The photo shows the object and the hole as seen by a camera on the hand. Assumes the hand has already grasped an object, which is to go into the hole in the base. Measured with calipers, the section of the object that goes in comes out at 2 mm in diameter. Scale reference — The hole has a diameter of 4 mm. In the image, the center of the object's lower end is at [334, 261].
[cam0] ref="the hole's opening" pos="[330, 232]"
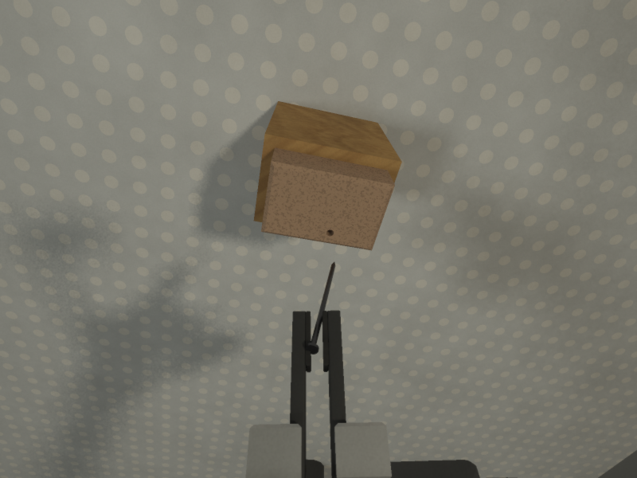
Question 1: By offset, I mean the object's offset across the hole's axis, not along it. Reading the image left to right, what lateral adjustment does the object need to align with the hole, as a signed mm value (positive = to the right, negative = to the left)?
-0.8 mm
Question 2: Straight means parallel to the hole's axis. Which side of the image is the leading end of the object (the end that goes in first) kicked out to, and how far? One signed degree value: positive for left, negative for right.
-11.4°
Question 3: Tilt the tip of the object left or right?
Left
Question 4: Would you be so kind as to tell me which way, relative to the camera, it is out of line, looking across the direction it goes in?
Toward the camera
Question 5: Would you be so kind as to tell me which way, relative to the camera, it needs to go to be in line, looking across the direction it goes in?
Away from the camera
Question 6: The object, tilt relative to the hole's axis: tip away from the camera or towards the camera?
away
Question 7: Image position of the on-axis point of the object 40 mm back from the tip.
[317, 329]
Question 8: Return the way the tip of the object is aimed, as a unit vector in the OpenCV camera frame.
[0.18, -0.52, 0.83]
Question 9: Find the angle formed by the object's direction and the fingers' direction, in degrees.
26.9°
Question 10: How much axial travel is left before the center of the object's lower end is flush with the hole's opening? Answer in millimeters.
34.1 mm
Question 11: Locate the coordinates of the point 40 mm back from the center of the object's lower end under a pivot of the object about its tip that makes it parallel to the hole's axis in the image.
[340, 331]
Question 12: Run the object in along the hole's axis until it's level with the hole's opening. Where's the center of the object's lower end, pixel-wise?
[330, 222]
